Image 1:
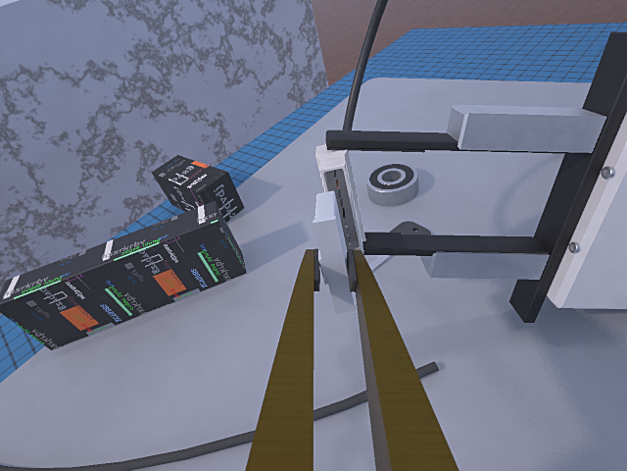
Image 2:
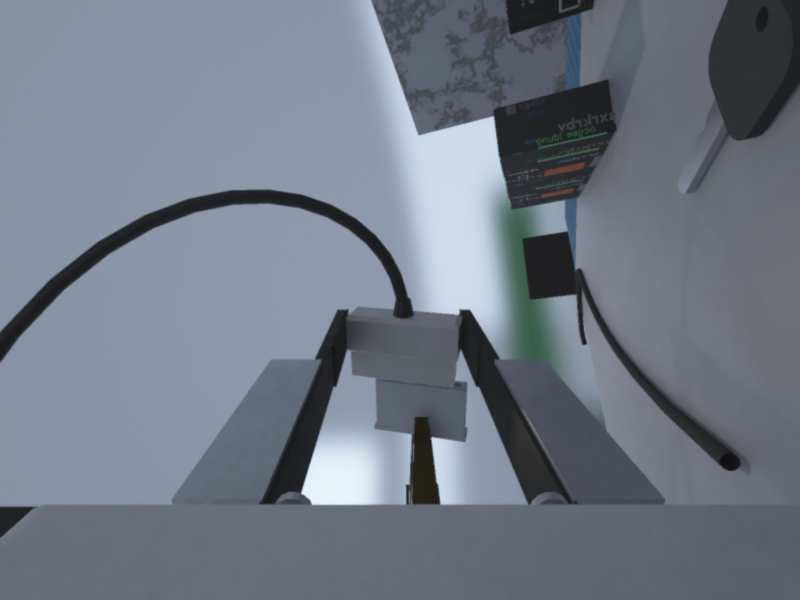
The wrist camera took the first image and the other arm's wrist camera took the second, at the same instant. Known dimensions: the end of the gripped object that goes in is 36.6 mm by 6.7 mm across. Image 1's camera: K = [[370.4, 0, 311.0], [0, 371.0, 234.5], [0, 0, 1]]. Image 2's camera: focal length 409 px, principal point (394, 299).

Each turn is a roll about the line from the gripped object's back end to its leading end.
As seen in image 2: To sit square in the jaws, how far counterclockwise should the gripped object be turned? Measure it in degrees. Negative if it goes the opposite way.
14

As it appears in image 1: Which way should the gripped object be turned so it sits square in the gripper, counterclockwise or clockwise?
Clockwise
